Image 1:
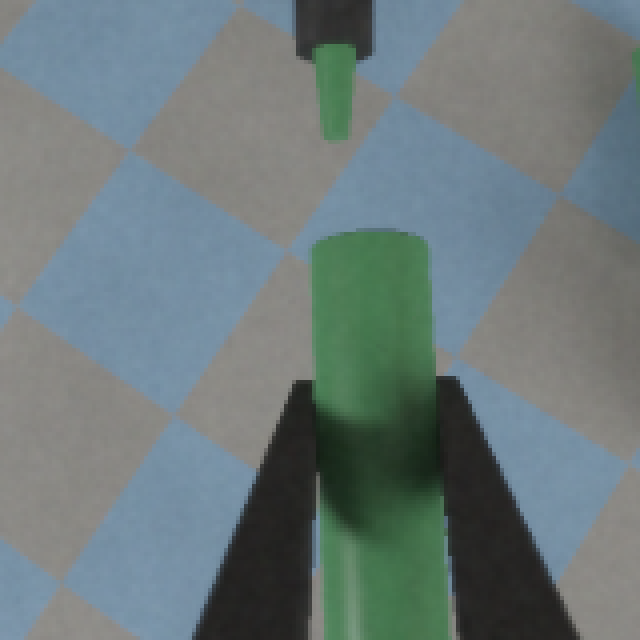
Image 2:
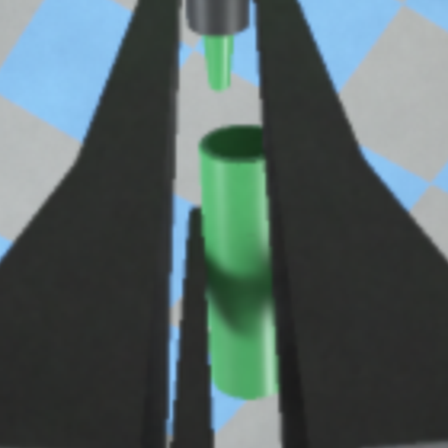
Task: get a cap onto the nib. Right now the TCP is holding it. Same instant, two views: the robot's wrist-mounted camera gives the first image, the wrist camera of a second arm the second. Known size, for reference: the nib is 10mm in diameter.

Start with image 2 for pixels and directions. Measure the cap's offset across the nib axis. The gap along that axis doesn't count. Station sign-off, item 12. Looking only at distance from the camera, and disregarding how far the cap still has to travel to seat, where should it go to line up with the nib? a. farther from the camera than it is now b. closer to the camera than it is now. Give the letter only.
b
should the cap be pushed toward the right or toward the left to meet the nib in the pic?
toward the left
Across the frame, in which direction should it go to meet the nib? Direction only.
left
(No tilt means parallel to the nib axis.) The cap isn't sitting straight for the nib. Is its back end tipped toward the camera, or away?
Toward
